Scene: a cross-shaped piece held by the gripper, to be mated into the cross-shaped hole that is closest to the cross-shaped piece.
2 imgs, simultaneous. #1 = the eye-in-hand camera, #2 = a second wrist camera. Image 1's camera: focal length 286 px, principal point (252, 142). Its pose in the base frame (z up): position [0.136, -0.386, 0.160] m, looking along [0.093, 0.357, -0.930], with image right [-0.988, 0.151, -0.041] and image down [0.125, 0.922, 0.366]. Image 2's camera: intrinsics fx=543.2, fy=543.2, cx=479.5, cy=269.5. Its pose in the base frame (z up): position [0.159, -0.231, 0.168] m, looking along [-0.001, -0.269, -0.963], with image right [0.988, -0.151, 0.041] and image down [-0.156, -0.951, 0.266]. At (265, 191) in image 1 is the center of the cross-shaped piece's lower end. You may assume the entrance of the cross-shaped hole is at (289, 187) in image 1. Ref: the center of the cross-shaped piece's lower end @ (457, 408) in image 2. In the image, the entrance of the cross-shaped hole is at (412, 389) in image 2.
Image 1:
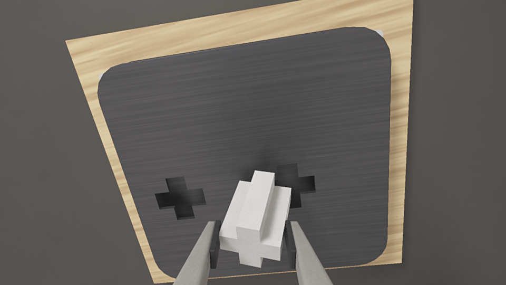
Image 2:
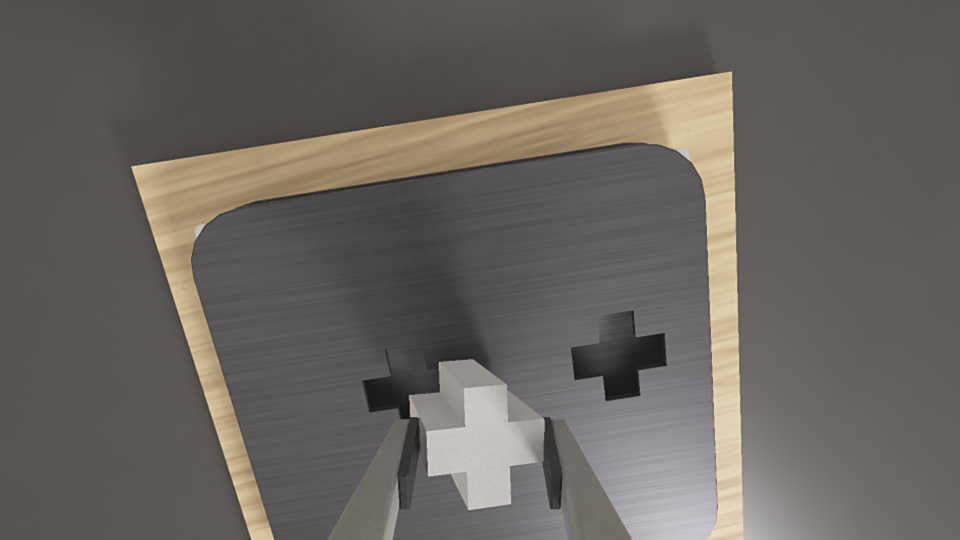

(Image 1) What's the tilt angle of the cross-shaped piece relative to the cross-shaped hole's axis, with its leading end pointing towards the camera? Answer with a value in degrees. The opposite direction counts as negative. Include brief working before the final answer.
Leading end at (265, 191)
30 mm back along its center line: (251, 240)
If it were straight, that would be at (264, 228)
The difference has a component of 13.4 px farther from the camera
At about 1.9 px/mm, that's 13.4 / 1.9 = 7.1 mm
Its tail end leans asin(7.1 / 30) = 14° that way, so its leading end points closer to the camera
Answer: 14
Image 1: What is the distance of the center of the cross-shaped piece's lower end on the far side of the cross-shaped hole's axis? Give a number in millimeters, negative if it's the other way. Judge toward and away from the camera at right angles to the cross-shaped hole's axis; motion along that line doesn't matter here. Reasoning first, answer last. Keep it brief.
Image 1: leading end at (265, 191), cross-shaped hole at (289, 187)
Image 2: leading end at (457, 408), cross-shaped hole at (412, 389)
Let g be the gap along the axis, d the offset away from image 1's camera, and s the offset to the right in image 1
s ≈ -13.1 mm
In image 1 it looks 0.4 mm out along the axis: 0.51 g + 0.86 d + 0.07 s = 0.4
In image 2 it looks 3.2 mm out along the axis: 0.47 g - 0.85 d + 0.24 s = 3.2
Solving: g = 7.8 mm, d = -3.1 mm
Answer: -3.1
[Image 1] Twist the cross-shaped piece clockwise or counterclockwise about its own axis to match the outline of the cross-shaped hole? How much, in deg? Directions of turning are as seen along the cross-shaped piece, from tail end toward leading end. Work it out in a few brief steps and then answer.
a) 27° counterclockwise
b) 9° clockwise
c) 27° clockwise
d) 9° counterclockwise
Across its leading end, its midline runs from (240, 187) to (290, 194)
Matched to the cross-shaped hole, that would run from (240, 190) to (290, 192)
So it's rolled about 9° clockwise
Answer: d
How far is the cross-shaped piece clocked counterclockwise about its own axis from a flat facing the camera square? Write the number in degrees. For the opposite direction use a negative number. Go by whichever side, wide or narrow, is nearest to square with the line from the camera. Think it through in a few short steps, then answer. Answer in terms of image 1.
Across its leading end, its midline runs from (240, 187) to (290, 194)
Square to the camera, that would run from (240, 183) to (290, 198)
So it's rolled about 12° counterclockwise
Answer: 12
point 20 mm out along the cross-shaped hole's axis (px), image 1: (292, 208)
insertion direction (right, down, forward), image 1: [0.04, -0.37, 0.93]
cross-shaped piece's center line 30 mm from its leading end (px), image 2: (483, 441)
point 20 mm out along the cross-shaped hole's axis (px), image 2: (406, 426)
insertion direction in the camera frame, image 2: [-0.04, -0.27, 0.96]
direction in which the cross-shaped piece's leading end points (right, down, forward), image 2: [-0.23, 0.00, 0.97]
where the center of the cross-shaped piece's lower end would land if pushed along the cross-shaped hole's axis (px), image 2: (457, 394)
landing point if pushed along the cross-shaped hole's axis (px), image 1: (265, 183)
